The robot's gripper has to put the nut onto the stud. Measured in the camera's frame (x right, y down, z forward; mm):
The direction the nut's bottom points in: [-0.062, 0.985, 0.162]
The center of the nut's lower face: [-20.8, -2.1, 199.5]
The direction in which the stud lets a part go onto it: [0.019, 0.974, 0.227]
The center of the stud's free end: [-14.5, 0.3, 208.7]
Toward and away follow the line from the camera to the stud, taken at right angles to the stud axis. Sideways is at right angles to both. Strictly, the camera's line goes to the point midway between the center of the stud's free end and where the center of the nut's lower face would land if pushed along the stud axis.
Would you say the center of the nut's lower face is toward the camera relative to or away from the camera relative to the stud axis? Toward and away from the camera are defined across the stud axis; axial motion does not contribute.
toward

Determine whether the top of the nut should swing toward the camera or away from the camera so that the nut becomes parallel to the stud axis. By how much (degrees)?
toward, 3 degrees

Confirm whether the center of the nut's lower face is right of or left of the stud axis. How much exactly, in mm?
left, 7 mm

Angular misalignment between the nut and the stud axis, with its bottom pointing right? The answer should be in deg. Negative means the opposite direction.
-5
